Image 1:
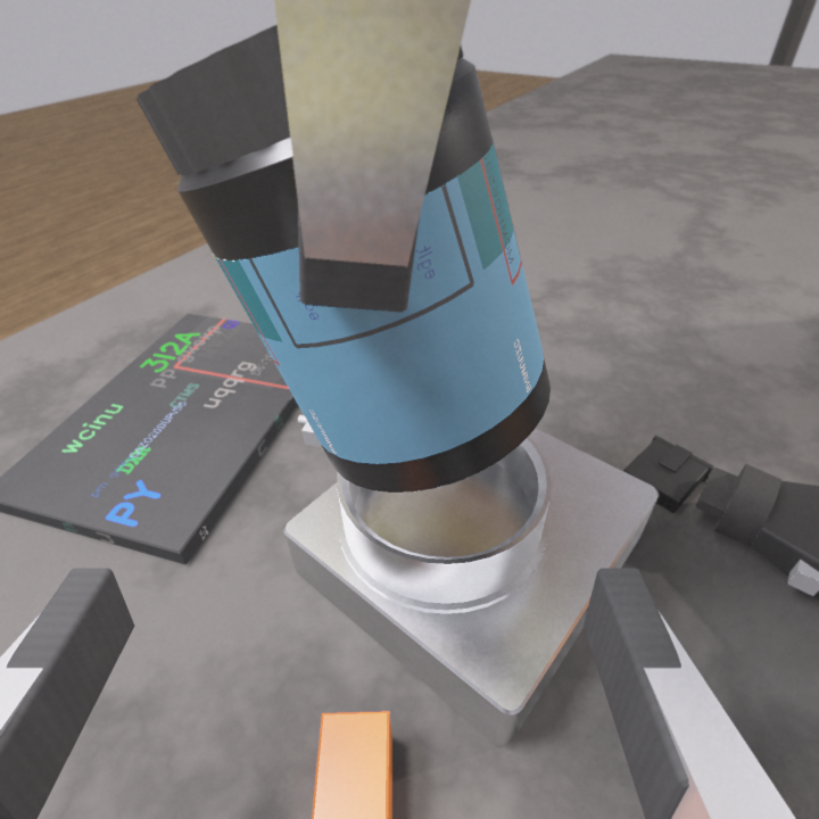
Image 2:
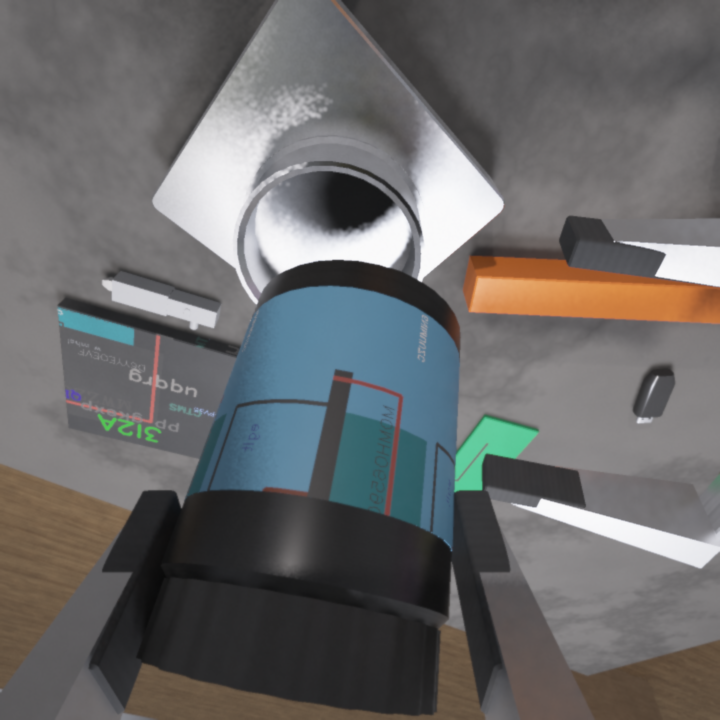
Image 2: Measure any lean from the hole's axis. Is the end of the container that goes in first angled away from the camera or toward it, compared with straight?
toward

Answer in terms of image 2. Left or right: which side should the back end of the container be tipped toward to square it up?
Right

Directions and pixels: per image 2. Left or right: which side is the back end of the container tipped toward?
Left

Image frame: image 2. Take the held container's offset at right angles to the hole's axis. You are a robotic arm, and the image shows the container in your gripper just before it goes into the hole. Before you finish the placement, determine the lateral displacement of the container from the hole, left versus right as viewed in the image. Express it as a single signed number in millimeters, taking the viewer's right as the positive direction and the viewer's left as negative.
+11.2 mm

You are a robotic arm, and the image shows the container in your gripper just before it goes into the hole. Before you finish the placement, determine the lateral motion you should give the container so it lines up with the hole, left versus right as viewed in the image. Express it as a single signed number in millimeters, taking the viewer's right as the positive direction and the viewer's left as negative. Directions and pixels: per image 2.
-11.2 mm

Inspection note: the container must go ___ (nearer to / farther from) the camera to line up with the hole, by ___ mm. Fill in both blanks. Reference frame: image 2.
Nearer to, 1.9 mm

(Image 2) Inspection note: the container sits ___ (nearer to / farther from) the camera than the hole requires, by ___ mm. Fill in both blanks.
Farther from, 1.9 mm

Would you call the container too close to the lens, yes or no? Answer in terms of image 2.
No
